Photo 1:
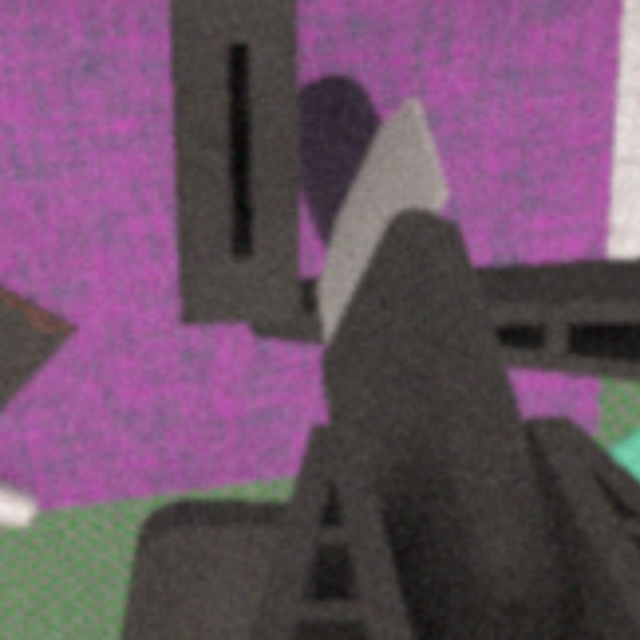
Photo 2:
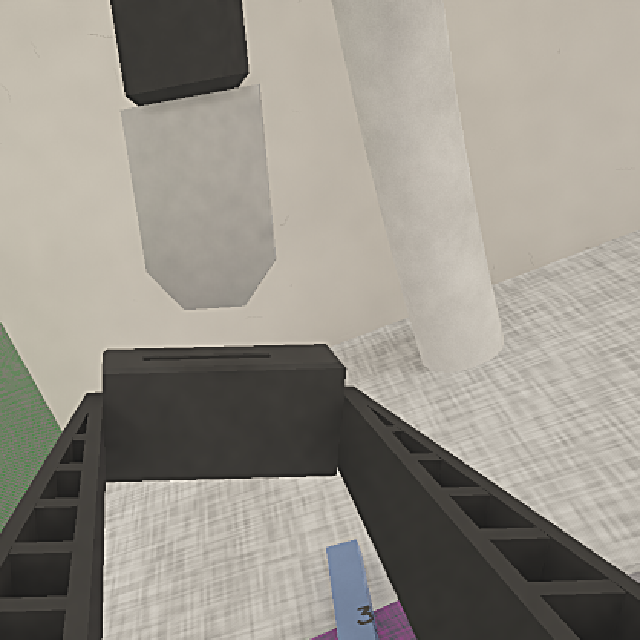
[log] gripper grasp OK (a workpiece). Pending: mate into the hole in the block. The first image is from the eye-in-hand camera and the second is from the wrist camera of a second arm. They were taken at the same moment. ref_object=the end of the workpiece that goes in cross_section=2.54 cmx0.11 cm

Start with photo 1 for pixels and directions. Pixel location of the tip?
[361, 173]
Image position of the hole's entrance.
[240, 153]
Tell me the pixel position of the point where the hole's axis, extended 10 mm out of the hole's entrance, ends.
[243, 169]
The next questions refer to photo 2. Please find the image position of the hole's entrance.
[206, 356]
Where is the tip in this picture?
[214, 308]
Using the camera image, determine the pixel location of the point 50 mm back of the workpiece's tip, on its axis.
[176, 11]
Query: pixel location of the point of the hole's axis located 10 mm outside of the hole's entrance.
[207, 310]
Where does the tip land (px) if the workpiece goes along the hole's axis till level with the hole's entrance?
[213, 377]
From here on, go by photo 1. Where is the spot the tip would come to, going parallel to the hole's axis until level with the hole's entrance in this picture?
[350, 150]
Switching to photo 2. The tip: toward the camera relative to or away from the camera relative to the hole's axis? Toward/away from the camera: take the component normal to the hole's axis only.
toward
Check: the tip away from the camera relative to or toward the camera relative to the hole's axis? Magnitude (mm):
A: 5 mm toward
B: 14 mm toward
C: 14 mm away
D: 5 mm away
B
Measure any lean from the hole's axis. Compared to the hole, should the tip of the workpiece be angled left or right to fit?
Left.
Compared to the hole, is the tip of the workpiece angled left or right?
Right.
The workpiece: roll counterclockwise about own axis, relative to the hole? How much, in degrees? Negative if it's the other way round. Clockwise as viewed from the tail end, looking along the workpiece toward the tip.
-24.1
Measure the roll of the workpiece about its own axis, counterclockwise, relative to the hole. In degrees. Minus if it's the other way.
-24.1
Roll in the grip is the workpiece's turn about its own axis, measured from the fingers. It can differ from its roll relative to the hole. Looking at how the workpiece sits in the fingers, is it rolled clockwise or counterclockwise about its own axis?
clockwise
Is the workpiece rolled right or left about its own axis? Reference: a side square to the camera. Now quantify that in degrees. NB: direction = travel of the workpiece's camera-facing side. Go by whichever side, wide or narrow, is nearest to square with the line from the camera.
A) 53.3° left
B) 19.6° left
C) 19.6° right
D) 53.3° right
B
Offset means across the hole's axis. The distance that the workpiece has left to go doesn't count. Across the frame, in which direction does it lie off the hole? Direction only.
right
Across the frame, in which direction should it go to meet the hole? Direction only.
left
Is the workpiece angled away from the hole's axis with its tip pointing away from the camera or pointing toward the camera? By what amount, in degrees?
toward, 0.1°
